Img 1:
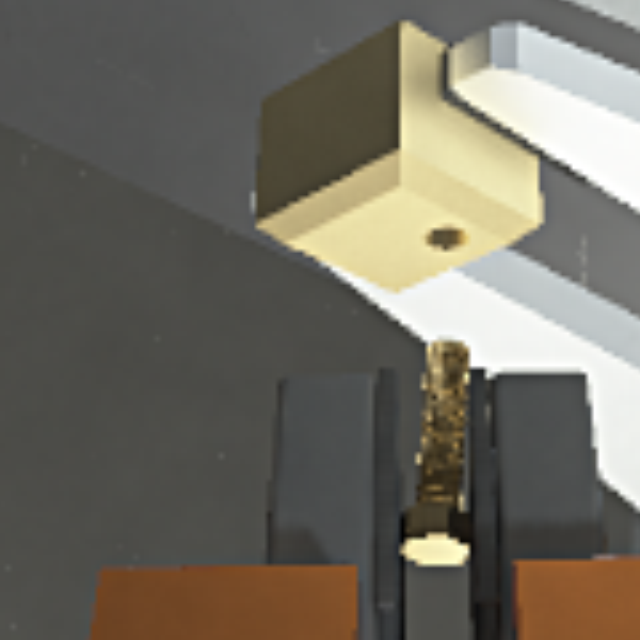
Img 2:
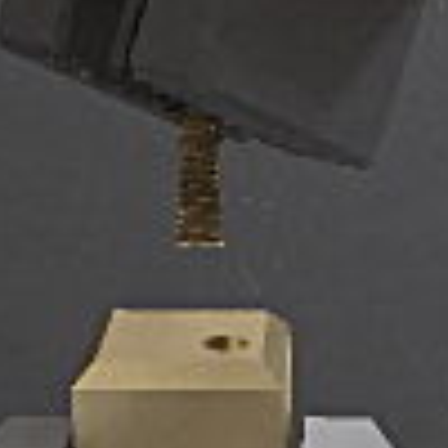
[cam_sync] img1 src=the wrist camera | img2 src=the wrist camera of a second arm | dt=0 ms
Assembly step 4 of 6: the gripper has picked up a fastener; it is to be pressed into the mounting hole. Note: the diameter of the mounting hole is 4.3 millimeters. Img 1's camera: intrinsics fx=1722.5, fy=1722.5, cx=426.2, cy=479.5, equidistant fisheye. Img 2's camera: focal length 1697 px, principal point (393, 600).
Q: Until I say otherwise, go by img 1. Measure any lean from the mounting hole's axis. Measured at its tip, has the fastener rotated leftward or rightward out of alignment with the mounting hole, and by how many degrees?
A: Rightward, 4°
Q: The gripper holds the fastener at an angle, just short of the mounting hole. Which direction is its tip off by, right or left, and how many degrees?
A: Right, 4 degrees
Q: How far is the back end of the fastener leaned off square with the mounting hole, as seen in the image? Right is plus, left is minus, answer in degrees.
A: -4°
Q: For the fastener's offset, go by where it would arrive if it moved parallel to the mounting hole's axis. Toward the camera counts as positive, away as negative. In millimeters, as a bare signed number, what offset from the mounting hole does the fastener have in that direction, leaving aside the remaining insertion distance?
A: -2.9
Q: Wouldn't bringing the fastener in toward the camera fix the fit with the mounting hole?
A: Yes
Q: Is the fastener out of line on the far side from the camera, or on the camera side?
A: On the far side from the camera, 2.9 mm.
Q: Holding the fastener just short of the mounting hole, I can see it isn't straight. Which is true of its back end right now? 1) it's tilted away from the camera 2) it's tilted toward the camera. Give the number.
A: 2
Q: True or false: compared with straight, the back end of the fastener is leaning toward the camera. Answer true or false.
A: true
